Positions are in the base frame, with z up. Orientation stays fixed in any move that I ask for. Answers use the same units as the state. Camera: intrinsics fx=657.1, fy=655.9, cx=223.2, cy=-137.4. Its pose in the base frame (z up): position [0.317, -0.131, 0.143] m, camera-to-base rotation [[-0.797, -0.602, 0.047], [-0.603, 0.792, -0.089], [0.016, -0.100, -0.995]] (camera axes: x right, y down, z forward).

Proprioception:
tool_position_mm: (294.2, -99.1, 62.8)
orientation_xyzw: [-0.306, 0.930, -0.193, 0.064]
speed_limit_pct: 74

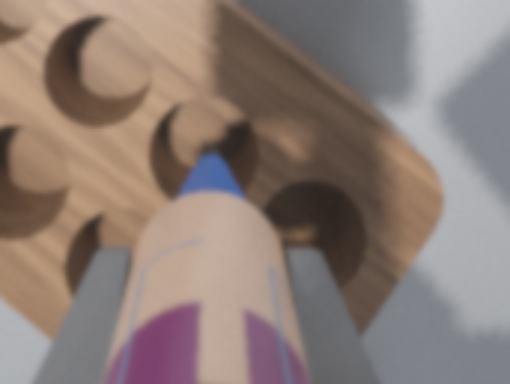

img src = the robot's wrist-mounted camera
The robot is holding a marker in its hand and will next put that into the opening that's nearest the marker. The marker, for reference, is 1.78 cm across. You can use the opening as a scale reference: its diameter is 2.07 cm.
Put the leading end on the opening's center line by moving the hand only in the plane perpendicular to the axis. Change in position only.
(0.1, 2.2, 0.0)
